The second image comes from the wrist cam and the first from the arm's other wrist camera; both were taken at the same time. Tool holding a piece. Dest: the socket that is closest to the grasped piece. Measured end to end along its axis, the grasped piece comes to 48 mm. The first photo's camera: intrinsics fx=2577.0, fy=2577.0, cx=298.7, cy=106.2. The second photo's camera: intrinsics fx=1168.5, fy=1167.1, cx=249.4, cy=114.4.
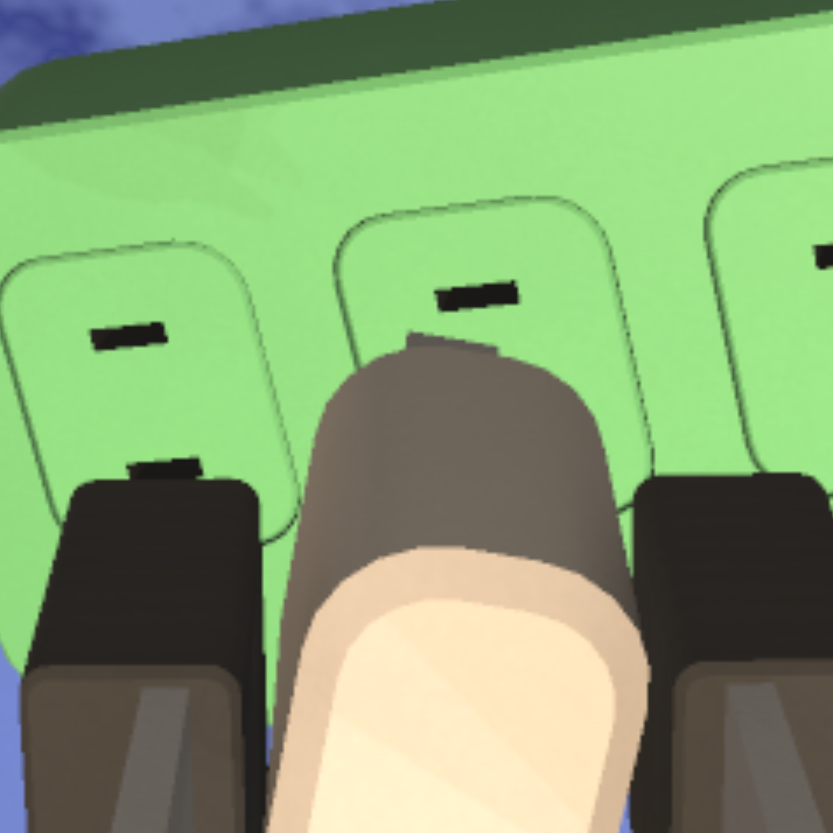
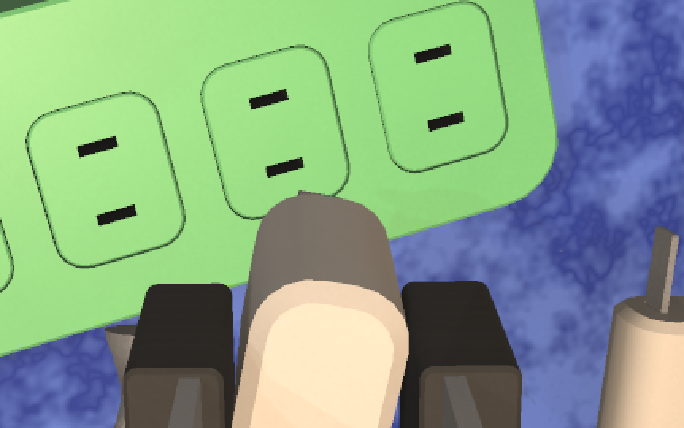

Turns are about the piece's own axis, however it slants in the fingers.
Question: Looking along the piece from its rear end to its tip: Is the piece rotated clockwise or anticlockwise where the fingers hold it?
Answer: Clockwise

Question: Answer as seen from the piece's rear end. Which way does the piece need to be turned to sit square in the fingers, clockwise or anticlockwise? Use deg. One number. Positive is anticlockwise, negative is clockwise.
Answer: 11

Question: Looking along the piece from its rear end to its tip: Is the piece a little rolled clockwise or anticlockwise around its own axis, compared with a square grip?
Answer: Clockwise

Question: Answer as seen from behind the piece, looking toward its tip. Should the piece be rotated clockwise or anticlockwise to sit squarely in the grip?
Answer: Anticlockwise
